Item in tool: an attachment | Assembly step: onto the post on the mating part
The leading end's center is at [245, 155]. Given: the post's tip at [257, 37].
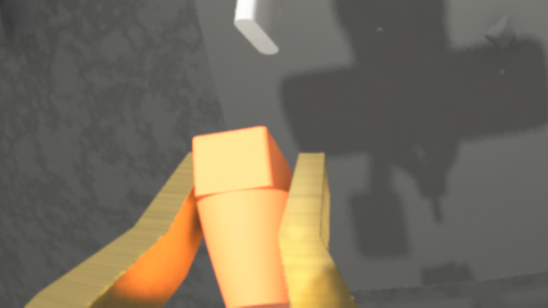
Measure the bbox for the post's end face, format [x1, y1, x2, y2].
[234, 18, 278, 54]
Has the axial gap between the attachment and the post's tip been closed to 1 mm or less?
No
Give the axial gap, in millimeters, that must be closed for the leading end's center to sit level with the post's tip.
27.9 mm
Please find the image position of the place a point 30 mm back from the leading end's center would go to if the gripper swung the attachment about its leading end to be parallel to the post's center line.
[240, 281]
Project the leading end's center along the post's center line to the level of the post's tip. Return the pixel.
[254, 51]
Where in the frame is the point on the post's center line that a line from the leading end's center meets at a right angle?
[248, 145]
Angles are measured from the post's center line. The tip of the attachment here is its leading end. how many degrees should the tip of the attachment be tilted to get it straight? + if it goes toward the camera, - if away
+5°
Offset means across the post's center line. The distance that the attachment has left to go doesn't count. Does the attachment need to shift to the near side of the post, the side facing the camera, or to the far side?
near
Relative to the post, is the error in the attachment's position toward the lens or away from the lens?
Away from the lens
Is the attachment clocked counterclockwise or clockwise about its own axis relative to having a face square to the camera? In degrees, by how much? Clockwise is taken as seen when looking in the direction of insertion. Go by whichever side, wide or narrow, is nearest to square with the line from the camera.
Counterclockwise, 13°
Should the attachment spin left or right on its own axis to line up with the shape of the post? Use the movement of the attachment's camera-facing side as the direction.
Left
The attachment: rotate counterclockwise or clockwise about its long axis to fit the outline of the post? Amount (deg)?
Counterclockwise, 13°
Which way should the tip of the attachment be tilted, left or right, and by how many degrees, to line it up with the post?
Right, 8 degrees
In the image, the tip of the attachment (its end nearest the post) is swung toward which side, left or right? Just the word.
left
